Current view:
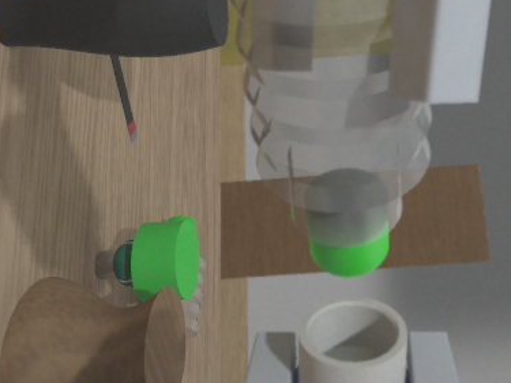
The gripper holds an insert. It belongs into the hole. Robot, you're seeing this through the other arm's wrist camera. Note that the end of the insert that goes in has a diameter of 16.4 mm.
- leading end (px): (349, 247)
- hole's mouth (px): (352, 329)
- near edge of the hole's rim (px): (352, 360)
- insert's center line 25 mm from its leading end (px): (343, 154)
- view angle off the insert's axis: 43°
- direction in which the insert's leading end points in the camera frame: [0.04, 0.83, 0.56]
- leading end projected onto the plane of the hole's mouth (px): (348, 320)
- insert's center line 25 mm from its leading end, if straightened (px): (351, 136)
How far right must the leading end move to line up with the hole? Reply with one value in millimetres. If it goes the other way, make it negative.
1.1
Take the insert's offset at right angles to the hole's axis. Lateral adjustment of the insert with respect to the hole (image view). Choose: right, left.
Right
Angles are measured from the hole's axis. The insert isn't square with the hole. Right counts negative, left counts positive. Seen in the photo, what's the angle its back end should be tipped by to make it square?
-3°
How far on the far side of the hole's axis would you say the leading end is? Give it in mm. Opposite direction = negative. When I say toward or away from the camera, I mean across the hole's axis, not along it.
2.9
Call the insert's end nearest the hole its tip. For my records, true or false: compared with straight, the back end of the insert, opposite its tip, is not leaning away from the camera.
True
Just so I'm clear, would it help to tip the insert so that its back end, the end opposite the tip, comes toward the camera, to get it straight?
No
